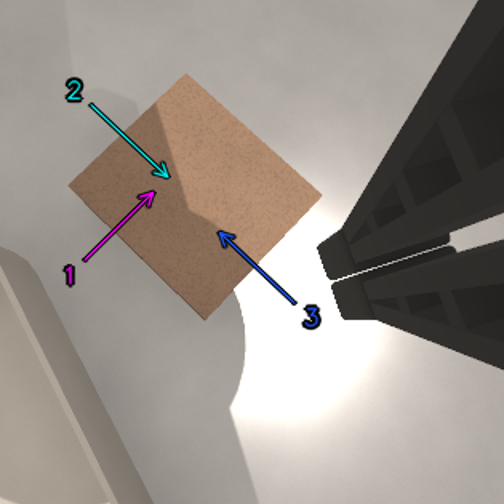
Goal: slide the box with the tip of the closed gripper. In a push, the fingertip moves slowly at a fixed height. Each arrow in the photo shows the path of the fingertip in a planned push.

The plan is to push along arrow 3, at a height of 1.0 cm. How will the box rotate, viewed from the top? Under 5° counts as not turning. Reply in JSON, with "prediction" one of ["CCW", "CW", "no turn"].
{"prediction": "no turn"}
